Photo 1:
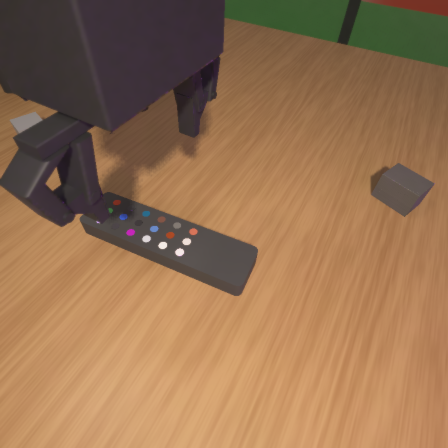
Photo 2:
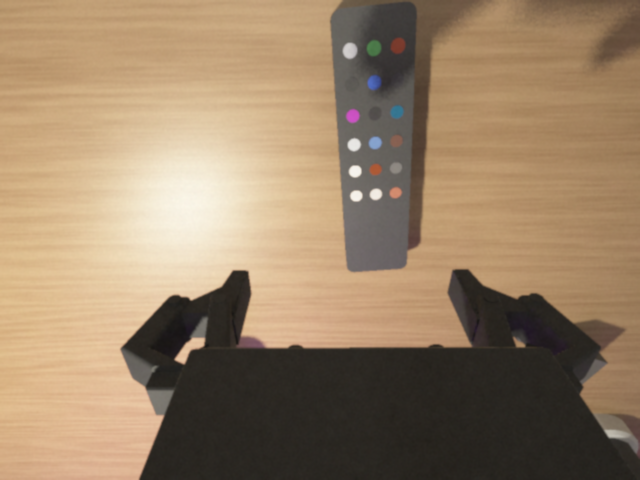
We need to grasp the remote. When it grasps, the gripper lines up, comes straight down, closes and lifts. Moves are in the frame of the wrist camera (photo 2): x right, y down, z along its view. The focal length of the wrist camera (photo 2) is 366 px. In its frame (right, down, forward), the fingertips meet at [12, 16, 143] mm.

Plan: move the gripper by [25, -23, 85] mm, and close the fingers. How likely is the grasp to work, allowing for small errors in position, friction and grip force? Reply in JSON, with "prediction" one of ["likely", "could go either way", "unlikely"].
{"prediction": "unlikely"}

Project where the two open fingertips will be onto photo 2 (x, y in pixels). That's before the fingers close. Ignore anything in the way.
[316, 229] and [441, 228]
